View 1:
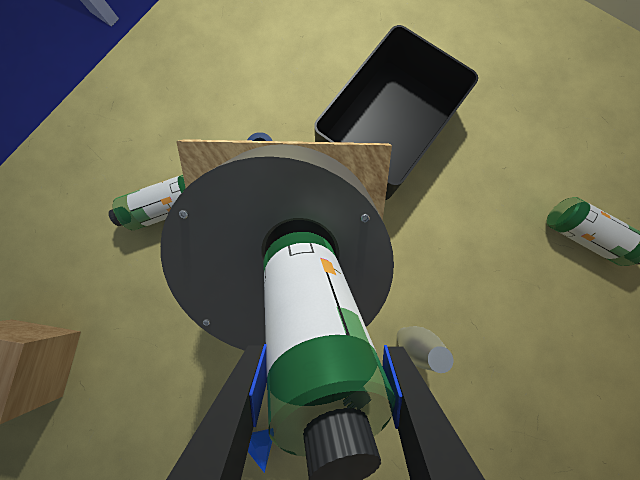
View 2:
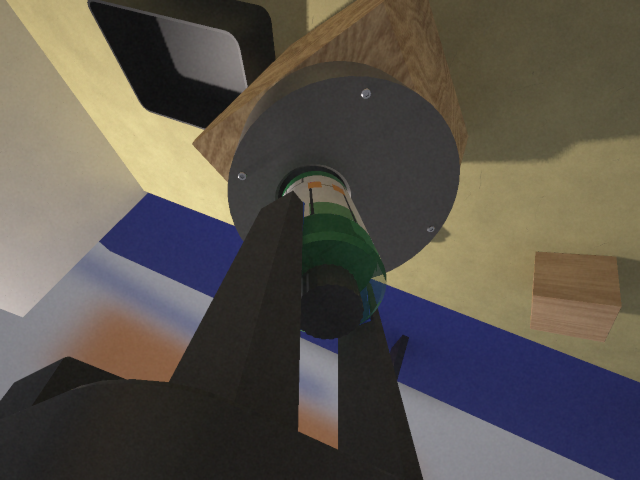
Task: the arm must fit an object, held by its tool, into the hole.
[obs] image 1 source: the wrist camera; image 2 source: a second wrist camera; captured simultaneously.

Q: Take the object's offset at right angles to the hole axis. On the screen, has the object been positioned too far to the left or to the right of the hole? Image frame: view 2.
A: It has been positioned too far to the right.
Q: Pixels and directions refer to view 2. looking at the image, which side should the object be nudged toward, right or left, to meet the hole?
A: left
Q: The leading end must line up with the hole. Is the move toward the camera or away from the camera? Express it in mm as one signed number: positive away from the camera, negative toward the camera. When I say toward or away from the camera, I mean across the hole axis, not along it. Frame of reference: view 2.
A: 0.4
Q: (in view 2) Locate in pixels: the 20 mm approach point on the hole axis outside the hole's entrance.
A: (315, 217)
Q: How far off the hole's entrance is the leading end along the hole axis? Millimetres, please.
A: 6.1 mm
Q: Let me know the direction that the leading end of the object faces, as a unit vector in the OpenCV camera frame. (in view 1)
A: [-0.19, -0.51, 0.84]
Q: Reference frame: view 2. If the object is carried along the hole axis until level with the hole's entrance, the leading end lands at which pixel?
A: (314, 199)
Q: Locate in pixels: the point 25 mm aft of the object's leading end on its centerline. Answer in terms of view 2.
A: (317, 218)
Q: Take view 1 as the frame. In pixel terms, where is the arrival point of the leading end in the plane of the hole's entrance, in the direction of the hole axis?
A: (300, 255)
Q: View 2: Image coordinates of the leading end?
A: (315, 204)
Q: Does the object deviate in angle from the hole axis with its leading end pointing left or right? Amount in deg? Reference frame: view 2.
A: 0°
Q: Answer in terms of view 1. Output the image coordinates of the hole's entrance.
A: (300, 254)
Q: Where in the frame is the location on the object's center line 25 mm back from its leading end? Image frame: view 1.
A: (305, 287)
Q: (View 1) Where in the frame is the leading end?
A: (299, 260)
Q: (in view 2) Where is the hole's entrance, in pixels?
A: (313, 200)
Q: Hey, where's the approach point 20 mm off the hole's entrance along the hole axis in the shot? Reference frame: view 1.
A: (297, 271)
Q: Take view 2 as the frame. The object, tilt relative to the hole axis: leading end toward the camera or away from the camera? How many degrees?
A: Away, 13°
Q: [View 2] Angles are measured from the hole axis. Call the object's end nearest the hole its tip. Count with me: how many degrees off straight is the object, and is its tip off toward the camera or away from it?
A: 13 degrees, away from the camera.
